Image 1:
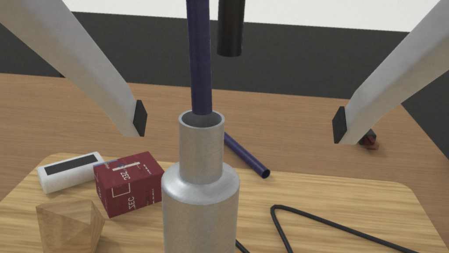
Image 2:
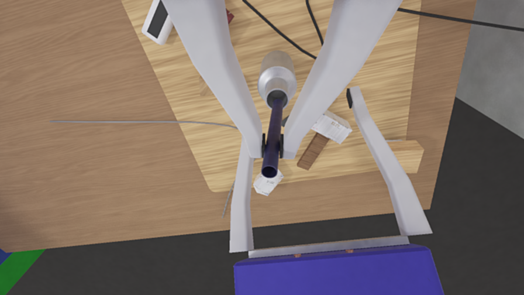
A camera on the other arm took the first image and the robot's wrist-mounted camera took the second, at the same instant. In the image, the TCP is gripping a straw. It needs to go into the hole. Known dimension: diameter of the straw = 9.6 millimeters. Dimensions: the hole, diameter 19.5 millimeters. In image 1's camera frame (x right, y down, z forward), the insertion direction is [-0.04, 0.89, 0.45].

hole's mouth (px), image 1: [201, 118]
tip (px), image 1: [202, 111]
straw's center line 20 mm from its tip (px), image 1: [200, 70]
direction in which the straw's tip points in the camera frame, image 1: [0.01, 0.90, 0.43]
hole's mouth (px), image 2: [277, 99]
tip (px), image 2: [278, 103]
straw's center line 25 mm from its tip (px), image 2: [276, 116]
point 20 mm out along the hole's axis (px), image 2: [277, 109]
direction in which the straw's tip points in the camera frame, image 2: [0.11, -0.55, 0.83]
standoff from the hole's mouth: 4.8 mm
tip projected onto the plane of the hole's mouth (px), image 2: [278, 101]
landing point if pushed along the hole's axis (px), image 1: [202, 120]

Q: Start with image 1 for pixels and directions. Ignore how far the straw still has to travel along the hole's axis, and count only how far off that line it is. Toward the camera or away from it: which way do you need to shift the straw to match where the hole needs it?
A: Away

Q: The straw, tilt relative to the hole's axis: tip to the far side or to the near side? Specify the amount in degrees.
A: near side, 1°

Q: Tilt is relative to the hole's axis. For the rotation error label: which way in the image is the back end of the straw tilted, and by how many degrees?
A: Left, 3°

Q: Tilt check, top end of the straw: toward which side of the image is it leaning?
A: Left
